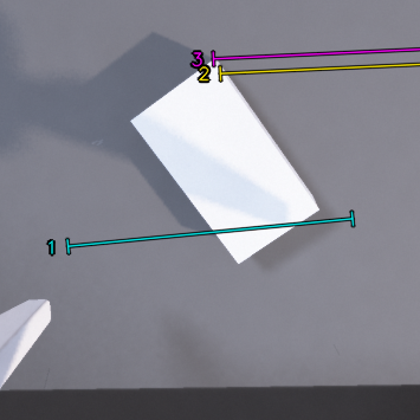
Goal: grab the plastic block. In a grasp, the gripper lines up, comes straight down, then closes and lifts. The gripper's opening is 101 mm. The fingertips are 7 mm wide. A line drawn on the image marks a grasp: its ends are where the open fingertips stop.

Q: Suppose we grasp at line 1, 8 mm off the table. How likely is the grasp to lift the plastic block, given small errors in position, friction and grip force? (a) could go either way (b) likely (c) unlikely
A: c
